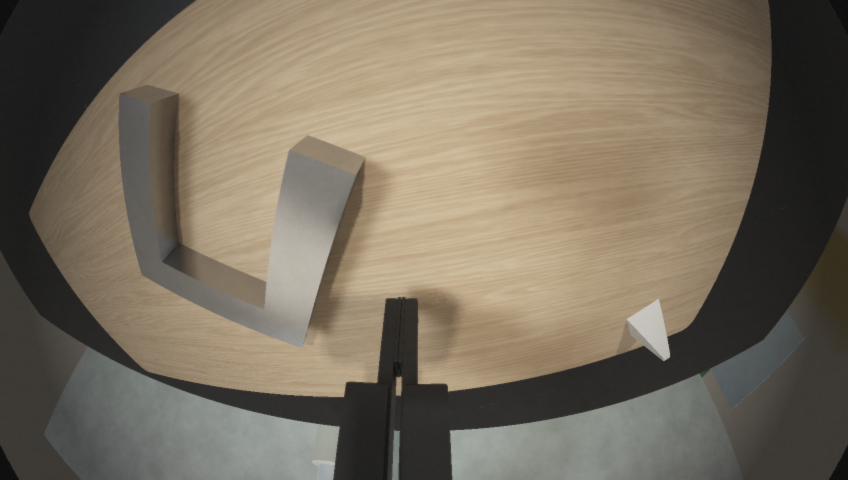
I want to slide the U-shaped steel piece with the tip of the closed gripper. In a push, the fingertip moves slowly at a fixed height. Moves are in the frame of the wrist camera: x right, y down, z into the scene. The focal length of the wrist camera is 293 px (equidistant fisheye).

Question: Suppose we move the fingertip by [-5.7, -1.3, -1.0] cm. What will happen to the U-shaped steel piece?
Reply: It slides along with almost no turn.

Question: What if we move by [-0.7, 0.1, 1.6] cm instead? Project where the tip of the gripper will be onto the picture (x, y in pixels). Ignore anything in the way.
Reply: [392, 301]

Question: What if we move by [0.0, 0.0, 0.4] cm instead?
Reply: [403, 305]
